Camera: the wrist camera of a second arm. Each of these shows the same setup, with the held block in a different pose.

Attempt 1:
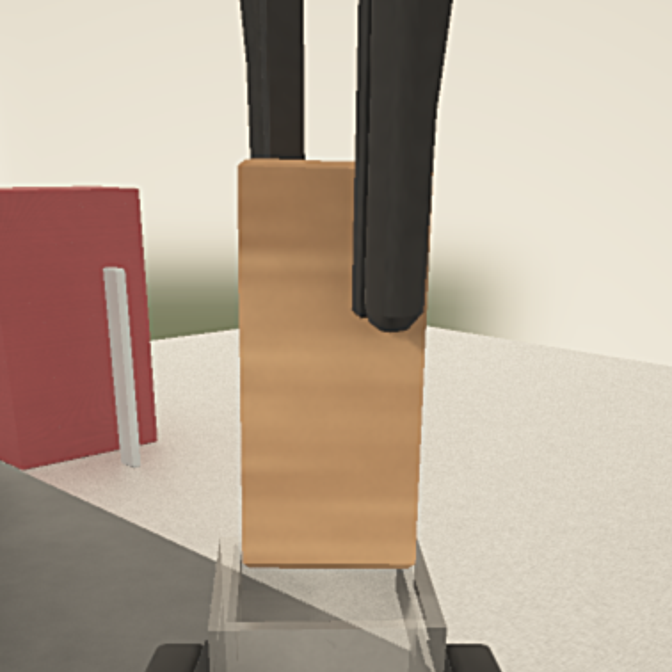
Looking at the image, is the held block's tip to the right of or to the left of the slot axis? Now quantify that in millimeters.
0.3 mm right
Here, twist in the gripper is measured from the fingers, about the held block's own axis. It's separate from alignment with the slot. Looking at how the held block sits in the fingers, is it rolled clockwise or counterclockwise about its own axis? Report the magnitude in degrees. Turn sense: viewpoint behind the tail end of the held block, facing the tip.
21° clockwise
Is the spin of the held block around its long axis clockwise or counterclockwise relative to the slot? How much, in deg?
1° clockwise
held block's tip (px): (325, 551)
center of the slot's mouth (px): (322, 578)
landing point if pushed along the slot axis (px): (325, 579)

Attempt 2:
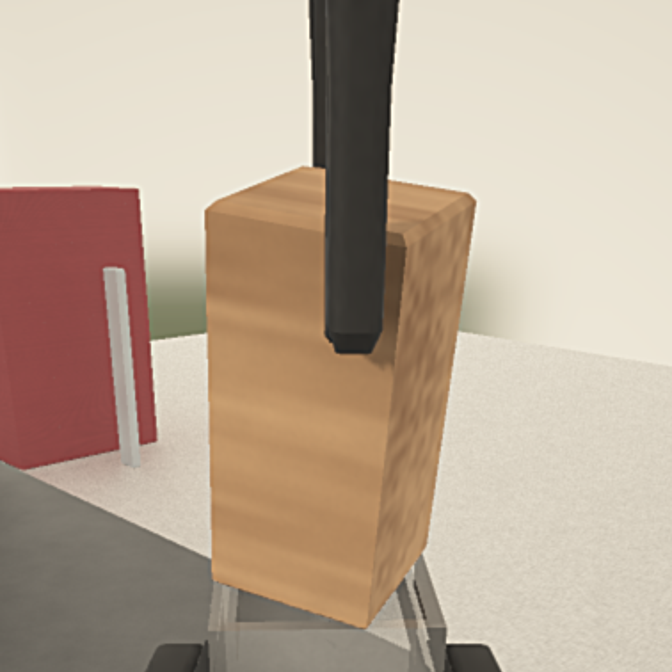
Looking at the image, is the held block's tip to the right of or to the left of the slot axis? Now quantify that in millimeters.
0.0 mm
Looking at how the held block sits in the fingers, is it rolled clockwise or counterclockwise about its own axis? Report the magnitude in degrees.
27° clockwise
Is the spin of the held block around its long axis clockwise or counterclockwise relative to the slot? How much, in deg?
27° clockwise
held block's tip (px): (323, 567)
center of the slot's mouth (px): (322, 578)
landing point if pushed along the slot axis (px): (322, 587)

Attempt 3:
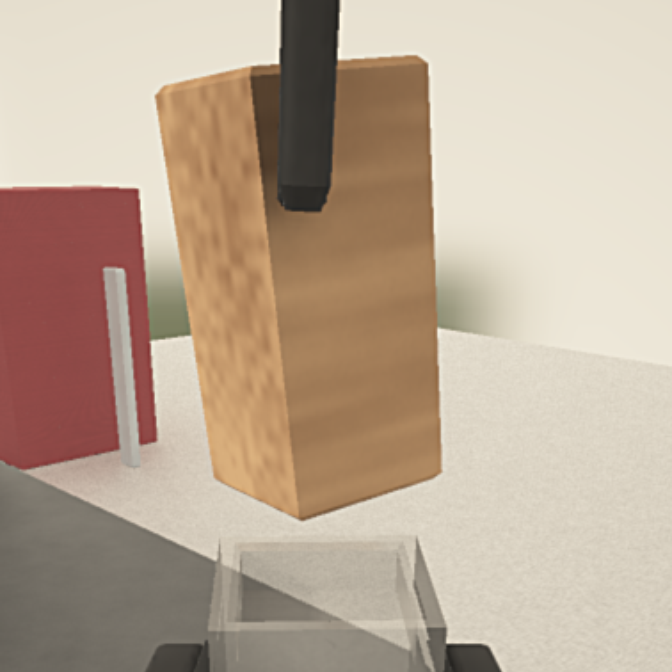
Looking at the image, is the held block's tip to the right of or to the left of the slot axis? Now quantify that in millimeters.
0.2 mm right
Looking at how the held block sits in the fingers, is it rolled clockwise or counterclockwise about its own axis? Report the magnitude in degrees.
31° counterclockwise
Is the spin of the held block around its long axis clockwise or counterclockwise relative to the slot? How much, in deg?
31° counterclockwise
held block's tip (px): (325, 481)
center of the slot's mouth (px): (322, 578)
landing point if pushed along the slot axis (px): (324, 578)

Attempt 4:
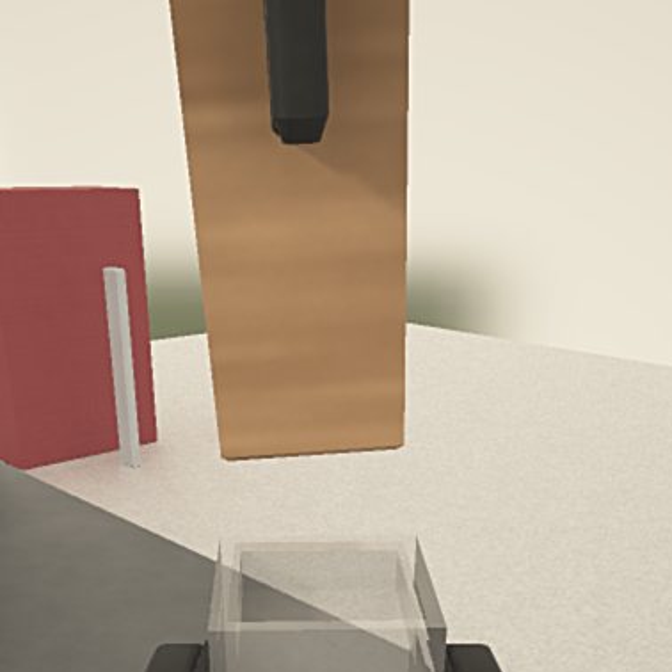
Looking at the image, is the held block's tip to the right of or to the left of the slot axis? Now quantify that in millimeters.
1.8 mm left
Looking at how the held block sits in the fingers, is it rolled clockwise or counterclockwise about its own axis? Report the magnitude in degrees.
0°
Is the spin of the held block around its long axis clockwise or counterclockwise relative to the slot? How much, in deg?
2° counterclockwise
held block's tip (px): (307, 421)
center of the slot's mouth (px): (322, 578)
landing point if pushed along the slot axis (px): (307, 577)

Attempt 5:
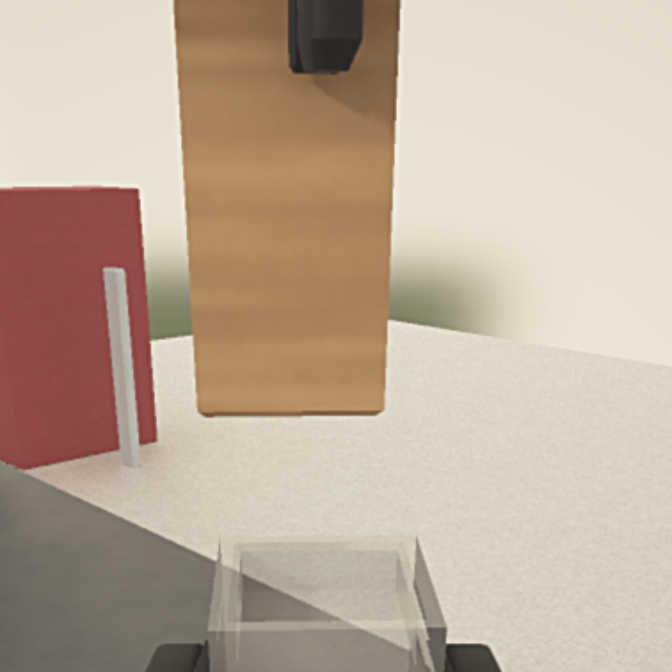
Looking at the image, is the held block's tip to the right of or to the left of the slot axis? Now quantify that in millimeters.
3.8 mm left
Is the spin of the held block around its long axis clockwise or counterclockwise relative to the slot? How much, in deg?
1° counterclockwise
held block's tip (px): (288, 394)
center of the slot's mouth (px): (322, 578)
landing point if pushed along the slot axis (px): (290, 576)

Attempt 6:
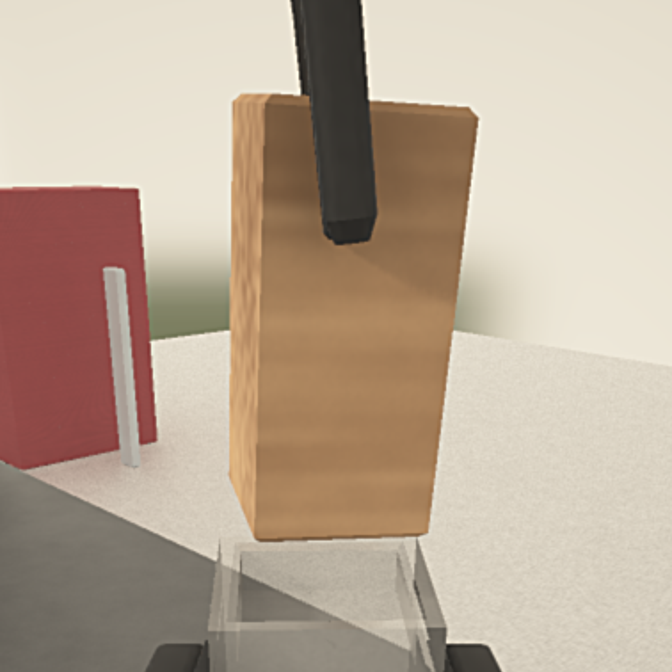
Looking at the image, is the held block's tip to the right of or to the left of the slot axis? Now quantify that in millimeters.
0.1 mm left
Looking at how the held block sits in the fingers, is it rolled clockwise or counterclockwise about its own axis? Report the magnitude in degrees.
10° counterclockwise
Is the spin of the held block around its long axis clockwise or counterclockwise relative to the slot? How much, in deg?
10° counterclockwise
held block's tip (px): (322, 509)
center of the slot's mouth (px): (322, 578)
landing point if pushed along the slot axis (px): (322, 586)

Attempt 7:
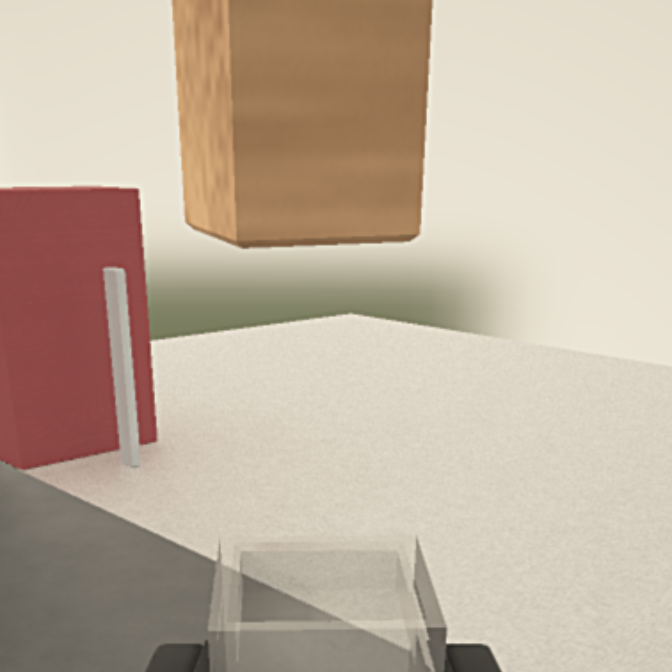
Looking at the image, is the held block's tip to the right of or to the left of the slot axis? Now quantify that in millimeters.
2.9 mm left
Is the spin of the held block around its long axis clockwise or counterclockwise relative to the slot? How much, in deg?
19° counterclockwise
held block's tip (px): (297, 235)
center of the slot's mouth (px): (322, 578)
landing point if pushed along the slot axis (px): (299, 568)

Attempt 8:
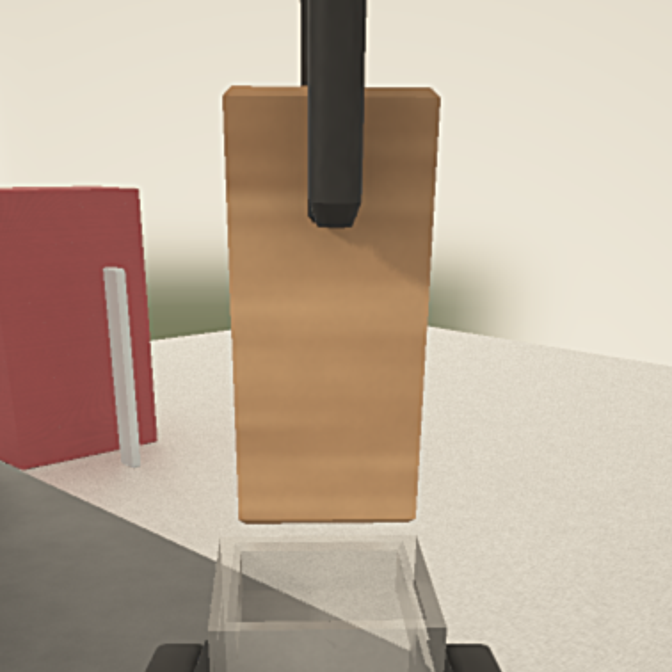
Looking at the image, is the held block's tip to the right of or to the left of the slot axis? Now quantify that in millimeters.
0.0 mm
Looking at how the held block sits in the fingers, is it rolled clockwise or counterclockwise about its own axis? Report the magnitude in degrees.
0°
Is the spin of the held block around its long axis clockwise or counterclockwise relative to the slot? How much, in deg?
0°
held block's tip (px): (323, 495)
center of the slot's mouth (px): (322, 578)
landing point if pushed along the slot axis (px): (322, 578)
